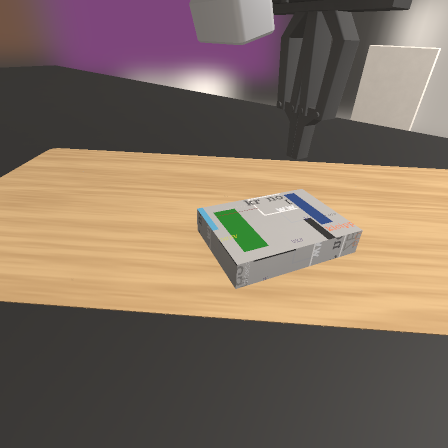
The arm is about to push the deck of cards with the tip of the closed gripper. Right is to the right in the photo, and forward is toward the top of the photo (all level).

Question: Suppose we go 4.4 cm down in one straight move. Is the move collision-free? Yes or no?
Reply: No
